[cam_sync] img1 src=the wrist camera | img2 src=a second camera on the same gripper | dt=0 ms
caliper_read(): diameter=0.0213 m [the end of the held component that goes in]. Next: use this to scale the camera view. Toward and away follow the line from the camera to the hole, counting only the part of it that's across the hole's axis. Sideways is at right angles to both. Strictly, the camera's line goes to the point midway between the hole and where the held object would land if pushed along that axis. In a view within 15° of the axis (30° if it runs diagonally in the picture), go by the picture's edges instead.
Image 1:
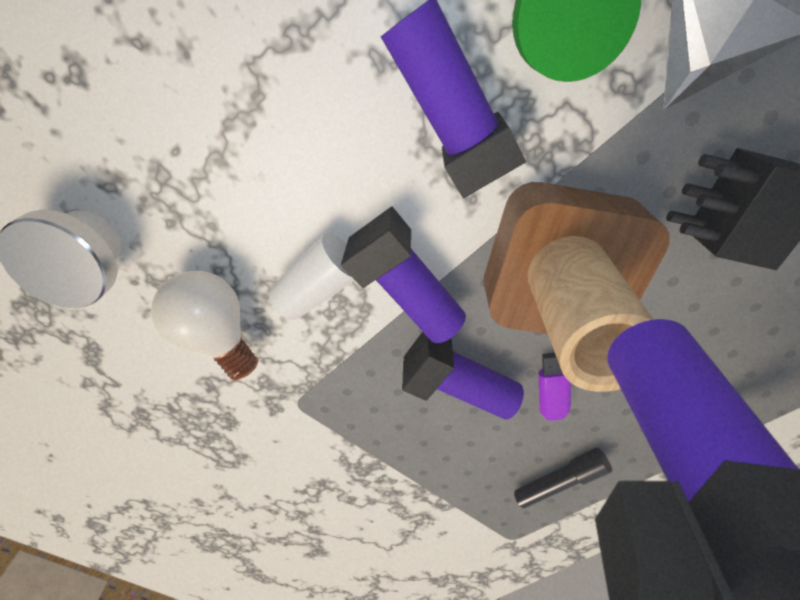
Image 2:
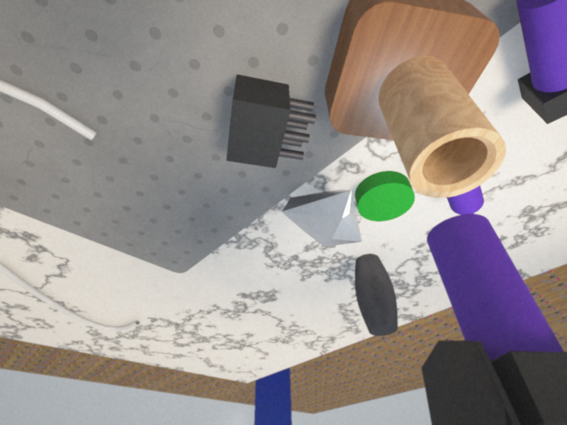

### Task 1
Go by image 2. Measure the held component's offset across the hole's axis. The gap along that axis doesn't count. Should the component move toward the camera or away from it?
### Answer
toward
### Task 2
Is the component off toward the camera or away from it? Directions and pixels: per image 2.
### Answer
away
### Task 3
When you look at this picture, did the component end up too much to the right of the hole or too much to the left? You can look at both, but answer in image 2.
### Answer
left
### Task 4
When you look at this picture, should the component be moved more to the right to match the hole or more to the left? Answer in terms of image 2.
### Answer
right
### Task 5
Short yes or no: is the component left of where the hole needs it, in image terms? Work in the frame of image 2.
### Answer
Yes
